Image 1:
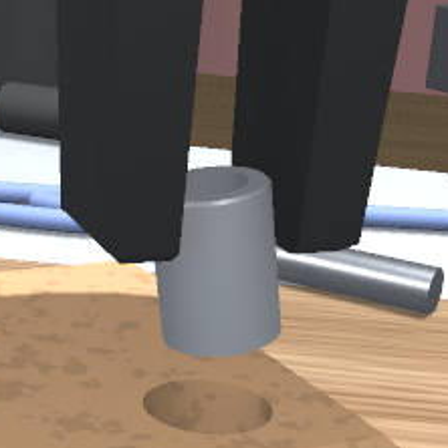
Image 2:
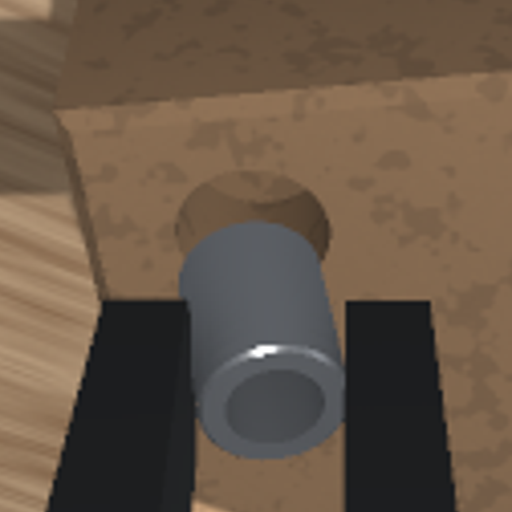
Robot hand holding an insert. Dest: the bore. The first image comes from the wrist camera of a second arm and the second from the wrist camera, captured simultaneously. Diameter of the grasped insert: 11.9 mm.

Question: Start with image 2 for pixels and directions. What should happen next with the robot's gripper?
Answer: Tilt the insert's tail end 9.8 degrees left, pivoting on its leading end. Shift the insert 2 mm away from the camera. Then push it straight in.
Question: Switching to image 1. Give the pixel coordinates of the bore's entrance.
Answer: [207, 405]
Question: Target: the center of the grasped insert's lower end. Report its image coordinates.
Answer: [221, 331]
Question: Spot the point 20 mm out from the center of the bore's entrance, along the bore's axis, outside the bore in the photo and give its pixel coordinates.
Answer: [223, 224]
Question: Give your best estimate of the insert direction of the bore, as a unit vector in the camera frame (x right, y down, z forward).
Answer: [-0.04, 0.94, 0.33]
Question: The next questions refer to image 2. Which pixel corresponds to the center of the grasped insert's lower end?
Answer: [249, 279]
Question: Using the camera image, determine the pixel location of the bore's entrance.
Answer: [252, 233]
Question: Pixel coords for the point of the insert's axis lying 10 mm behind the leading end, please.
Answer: [265, 358]
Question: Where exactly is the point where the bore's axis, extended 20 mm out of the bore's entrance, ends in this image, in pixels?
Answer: [241, 385]
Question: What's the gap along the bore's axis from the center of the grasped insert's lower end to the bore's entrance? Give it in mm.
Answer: 9 mm
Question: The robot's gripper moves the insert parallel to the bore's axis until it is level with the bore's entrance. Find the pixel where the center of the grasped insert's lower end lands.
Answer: [254, 212]
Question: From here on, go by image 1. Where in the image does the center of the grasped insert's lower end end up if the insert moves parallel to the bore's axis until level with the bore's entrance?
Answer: [214, 415]
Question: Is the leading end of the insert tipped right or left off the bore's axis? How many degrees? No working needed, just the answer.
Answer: right, 9.1 degrees
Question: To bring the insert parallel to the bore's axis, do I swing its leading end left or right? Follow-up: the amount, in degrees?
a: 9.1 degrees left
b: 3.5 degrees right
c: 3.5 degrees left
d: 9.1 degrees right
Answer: a
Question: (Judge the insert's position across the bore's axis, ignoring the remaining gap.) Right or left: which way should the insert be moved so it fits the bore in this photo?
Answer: left
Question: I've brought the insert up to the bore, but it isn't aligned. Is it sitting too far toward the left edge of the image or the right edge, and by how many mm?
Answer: The right edge, 1 mm
